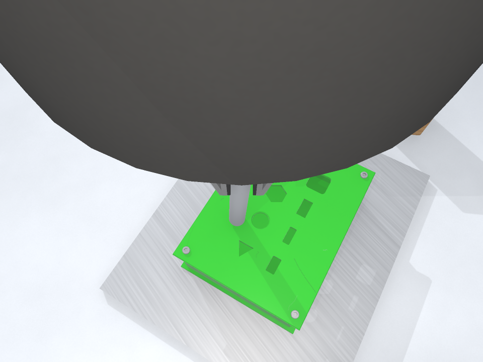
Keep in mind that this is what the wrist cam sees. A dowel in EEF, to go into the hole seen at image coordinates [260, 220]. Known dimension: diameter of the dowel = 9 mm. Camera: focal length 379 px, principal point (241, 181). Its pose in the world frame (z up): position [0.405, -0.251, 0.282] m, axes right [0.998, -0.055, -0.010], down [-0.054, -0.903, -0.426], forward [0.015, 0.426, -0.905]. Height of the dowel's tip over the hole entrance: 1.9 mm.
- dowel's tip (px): (236, 218)
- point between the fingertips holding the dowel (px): (241, 183)
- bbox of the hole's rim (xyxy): [252, 212, 269, 228]
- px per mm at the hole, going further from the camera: 1.7
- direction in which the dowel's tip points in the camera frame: [-0.04, 0.37, 0.93]
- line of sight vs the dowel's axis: 16°
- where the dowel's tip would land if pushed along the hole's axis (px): (237, 219)
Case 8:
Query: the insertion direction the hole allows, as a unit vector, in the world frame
[0.00, 0.00, -1.00]
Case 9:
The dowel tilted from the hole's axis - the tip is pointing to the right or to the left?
left
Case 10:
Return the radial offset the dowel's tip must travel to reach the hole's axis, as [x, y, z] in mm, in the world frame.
[13.3, -1.0, 0.0]
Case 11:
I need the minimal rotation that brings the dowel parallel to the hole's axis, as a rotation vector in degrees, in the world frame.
[-4, -3, 0]
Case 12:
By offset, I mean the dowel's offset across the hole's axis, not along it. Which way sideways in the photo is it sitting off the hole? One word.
left
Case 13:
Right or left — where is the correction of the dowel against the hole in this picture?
Right
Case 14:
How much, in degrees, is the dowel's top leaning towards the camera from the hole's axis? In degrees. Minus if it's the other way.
3
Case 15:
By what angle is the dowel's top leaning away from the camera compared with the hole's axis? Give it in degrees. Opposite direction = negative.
-3
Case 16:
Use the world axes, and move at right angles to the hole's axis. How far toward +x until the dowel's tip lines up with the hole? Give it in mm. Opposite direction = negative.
13.3
